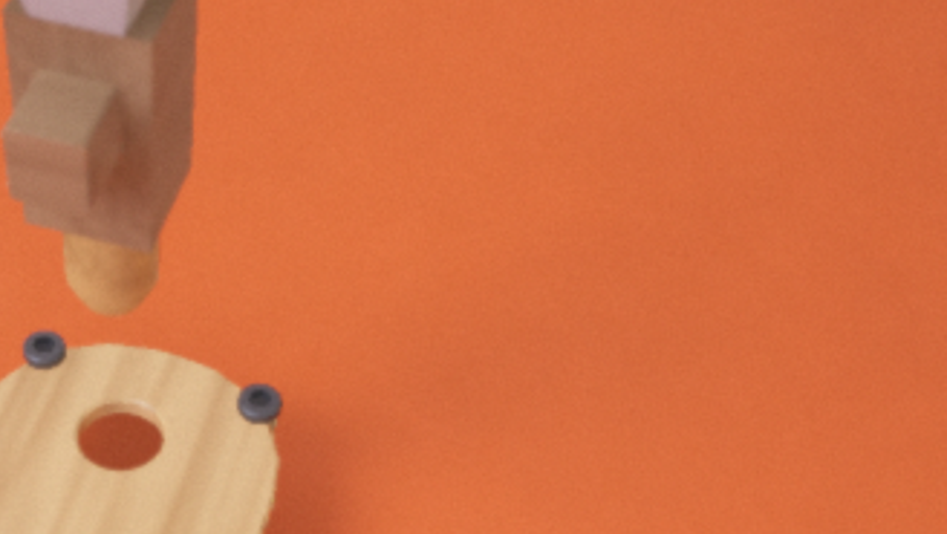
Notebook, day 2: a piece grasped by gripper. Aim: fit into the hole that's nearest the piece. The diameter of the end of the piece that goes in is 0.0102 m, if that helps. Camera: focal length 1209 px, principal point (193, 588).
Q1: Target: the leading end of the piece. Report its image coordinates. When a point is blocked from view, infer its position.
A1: (113, 293)
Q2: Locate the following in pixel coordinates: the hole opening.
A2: (121, 433)
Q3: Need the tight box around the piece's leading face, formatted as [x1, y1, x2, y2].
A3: [81, 270, 144, 316]
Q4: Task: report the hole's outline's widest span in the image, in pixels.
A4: 88 px
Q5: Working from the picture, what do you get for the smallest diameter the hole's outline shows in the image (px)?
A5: 69 px
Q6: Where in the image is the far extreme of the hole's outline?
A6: (119, 399)
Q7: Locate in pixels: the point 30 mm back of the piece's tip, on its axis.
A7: (105, 48)
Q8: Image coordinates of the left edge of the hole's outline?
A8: (77, 435)
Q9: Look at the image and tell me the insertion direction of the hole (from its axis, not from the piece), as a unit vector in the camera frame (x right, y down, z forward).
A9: [-0.02, 0.52, 0.85]
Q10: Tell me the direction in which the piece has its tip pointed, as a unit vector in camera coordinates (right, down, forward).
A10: [-0.03, 0.53, 0.85]
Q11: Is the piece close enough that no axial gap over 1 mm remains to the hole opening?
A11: no
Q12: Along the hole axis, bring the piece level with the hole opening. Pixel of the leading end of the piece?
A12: (120, 422)
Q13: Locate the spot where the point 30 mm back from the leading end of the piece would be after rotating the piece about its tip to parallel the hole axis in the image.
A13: (100, 49)
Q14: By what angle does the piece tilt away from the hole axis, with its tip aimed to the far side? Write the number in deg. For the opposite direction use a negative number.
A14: 0
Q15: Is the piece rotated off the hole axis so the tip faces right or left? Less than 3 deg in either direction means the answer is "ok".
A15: ok
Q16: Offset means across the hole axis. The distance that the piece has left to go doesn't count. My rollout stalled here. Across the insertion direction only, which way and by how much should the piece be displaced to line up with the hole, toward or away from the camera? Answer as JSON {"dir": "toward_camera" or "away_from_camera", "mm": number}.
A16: {"dir": "toward_camera", "mm": 1.9}
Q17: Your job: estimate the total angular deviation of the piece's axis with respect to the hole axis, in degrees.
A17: 1 deg
